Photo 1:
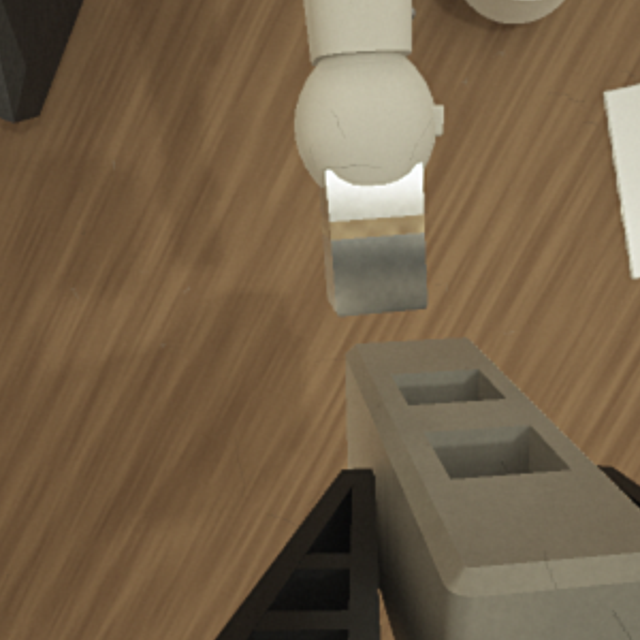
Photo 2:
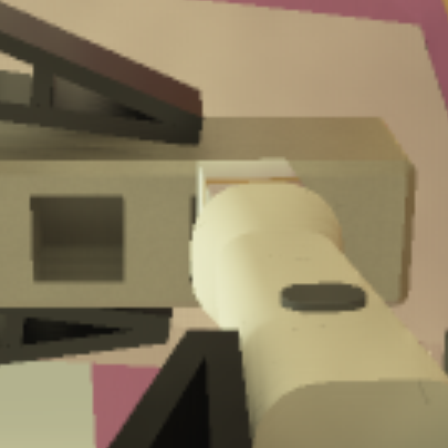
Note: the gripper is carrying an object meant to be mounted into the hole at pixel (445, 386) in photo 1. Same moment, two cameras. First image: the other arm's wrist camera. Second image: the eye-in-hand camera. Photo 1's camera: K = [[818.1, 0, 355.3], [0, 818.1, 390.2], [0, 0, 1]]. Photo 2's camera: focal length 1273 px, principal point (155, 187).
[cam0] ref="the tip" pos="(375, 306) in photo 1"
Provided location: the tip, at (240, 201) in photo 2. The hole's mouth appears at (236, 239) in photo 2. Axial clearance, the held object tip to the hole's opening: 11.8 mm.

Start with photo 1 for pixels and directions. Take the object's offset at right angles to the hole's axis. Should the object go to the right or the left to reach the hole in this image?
The right
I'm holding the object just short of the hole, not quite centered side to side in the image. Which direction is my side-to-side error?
Leftward.
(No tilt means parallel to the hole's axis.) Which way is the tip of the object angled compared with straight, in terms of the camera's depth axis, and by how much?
Toward the camera, 3°
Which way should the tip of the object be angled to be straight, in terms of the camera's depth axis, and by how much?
Away from the camera, 3°
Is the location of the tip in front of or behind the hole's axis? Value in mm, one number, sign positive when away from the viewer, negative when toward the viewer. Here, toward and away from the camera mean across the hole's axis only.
-2.4
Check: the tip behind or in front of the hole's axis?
in front
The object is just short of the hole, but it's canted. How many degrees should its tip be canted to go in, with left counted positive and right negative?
+3°
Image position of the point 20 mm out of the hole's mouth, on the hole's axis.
(448, 238)
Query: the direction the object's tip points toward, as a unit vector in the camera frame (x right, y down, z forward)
[0.07, 0.96, 0.27]
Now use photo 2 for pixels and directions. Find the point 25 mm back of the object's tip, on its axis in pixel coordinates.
(270, 266)
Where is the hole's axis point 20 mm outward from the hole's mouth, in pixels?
(246, 295)
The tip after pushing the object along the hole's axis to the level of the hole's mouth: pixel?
(234, 173)
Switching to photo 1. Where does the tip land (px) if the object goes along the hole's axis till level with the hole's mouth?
(376, 391)
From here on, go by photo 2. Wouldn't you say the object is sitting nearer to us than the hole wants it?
Yes
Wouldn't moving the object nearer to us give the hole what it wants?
No
